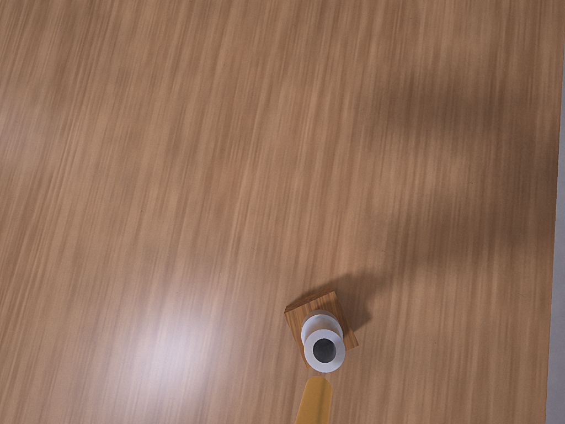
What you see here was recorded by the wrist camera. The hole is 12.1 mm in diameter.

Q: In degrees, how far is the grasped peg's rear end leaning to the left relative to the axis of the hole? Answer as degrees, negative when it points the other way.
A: +10

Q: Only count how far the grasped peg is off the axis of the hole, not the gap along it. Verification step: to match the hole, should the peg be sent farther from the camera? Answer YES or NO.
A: NO

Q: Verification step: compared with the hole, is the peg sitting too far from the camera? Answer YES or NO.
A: YES

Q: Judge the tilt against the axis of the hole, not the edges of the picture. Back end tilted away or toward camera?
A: away

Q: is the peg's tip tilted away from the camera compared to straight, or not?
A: no

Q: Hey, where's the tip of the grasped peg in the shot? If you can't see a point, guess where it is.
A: (319, 387)

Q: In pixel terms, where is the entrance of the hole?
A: (324, 350)

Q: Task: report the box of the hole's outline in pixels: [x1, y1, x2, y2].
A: [312, 338, 336, 363]

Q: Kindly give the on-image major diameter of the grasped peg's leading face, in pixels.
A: 20 px

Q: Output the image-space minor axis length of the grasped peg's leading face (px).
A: 17 px

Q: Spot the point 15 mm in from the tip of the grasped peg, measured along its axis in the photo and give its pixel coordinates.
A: (314, 409)

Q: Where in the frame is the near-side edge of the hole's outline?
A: (322, 338)

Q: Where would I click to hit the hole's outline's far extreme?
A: (326, 362)

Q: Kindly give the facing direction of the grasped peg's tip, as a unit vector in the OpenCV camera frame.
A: [0.25, 0.01, 0.97]

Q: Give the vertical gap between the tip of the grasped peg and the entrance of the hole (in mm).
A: 20.2 mm

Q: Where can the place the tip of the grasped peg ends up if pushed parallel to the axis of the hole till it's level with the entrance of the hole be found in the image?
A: (317, 368)
